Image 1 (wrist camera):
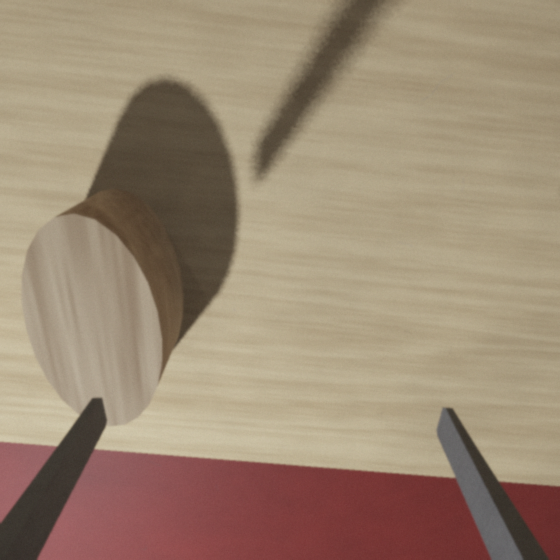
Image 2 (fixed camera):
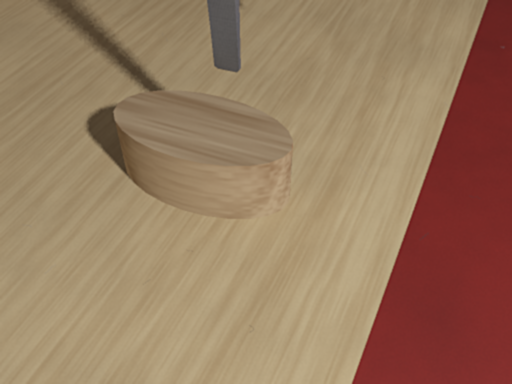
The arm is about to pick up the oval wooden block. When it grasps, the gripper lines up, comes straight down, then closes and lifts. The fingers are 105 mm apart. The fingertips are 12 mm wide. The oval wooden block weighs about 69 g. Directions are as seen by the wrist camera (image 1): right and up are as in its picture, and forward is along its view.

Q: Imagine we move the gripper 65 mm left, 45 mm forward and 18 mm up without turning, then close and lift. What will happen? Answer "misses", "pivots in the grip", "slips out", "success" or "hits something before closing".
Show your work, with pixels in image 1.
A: Open fingertips: [0, 332] and [245, 340]
Their height above the table: 11 mm
Way in: clear.
The fingers overlap it by 23 mm from their tips.
Width at the pads: 46 mm
Once gripped, the pads press on it about 5° from head-on.
Weight: about 69 g
Center of mass: [113, 310], 16 mm horizontally from the middle of where it's gripped
The pads can hold that.
Answer: success
